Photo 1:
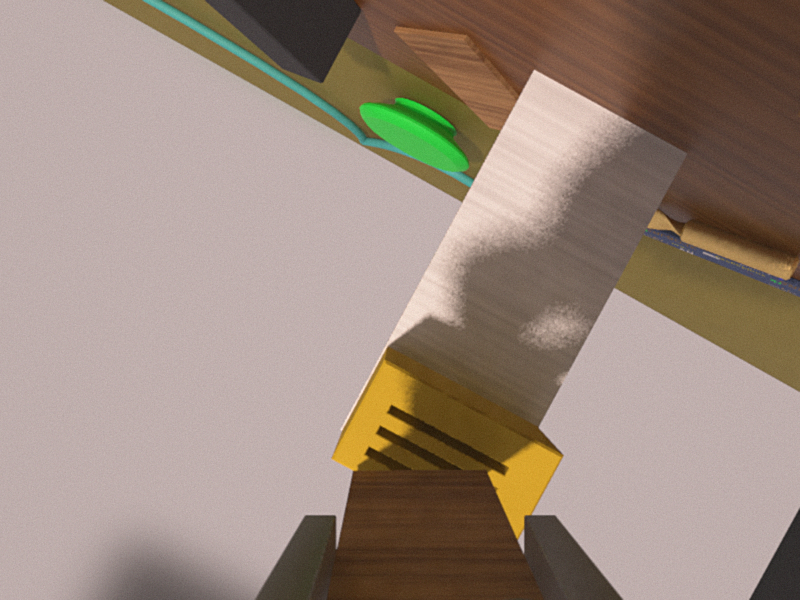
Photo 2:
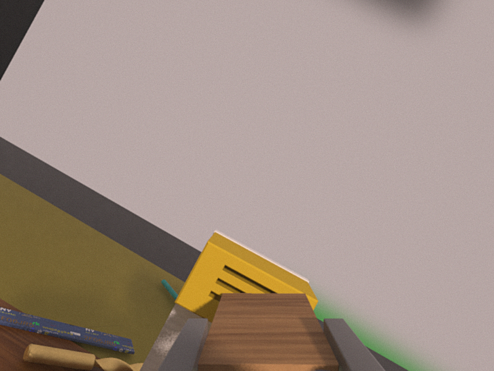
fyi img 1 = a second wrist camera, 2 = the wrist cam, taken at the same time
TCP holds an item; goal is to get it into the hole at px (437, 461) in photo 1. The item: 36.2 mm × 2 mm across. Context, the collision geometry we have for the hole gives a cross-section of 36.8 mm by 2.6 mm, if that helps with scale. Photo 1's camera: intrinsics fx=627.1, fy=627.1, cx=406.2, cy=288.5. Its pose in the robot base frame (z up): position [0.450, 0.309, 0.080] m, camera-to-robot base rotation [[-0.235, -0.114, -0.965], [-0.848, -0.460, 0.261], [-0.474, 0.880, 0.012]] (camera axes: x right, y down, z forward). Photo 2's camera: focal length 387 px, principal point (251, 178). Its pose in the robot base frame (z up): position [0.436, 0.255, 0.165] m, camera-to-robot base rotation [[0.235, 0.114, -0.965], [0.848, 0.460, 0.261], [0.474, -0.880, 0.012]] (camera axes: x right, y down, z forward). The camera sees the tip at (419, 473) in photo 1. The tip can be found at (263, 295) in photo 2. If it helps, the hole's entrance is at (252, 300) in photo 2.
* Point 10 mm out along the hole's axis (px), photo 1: (439, 472)
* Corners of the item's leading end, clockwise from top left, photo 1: (352, 470), (486, 469), (486, 476), (352, 477)
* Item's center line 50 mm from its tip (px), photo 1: (430, 560)
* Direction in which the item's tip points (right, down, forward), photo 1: [-0.02, -0.04, 1.00]
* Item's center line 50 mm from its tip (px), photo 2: (266, 337)
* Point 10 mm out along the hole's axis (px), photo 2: (252, 307)
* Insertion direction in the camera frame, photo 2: [0.01, 0.02, 1.00]
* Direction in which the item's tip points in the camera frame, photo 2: [0.02, 0.04, 1.00]
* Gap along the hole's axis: 2.1 mm
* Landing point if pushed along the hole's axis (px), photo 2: (263, 294)
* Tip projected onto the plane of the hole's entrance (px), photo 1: (419, 471)
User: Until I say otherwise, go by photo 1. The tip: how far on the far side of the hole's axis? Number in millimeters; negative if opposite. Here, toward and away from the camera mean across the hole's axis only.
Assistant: 2.0
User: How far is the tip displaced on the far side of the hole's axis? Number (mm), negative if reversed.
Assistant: 2.0
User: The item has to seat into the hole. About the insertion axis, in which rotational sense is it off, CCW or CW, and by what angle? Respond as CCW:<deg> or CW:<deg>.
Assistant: CCW:28
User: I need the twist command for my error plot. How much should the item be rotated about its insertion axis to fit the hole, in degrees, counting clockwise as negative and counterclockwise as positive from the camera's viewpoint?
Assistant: -28°
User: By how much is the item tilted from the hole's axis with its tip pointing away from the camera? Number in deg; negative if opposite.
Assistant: -1
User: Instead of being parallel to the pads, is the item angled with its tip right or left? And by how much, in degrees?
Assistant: Left, 1°
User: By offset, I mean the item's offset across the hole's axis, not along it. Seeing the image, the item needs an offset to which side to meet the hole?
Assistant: The right
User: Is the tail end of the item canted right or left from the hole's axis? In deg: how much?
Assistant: 0°
